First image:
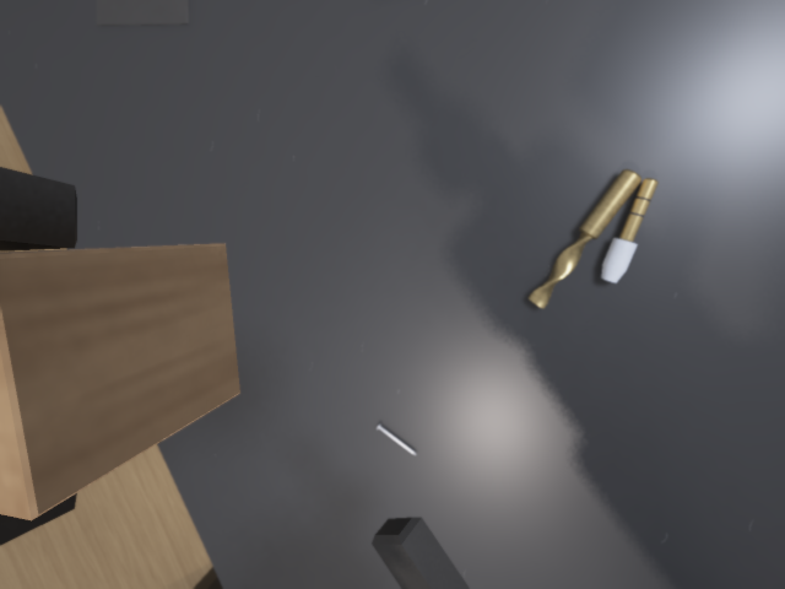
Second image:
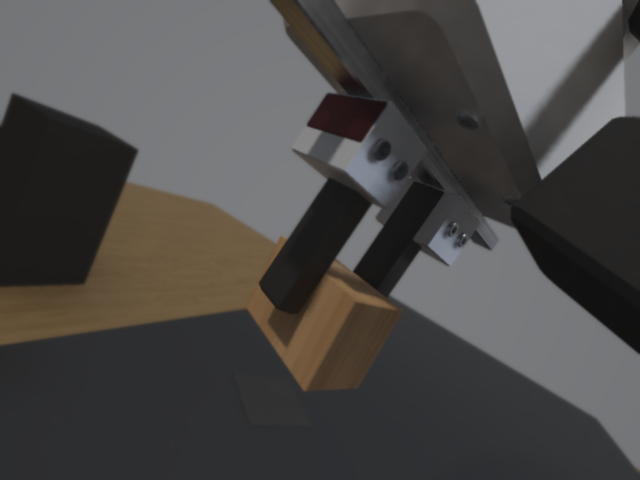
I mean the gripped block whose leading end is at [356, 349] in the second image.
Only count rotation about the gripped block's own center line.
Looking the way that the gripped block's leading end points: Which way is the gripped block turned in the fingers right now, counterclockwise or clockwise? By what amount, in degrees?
Clockwise, 9°
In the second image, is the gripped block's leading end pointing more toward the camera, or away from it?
Toward
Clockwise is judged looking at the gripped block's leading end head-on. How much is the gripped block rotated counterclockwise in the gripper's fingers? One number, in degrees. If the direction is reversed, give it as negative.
9
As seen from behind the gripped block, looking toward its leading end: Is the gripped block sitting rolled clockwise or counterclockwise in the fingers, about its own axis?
Clockwise
